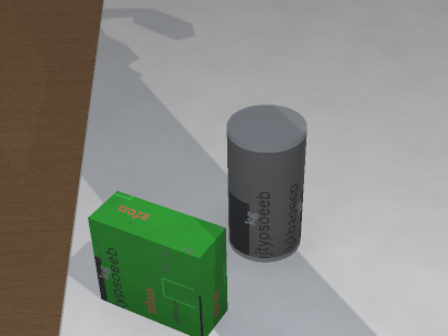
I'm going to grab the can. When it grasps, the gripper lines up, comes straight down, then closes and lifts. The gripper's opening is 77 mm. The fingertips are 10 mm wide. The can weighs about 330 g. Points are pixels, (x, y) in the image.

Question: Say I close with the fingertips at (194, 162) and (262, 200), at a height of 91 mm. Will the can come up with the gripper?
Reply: No
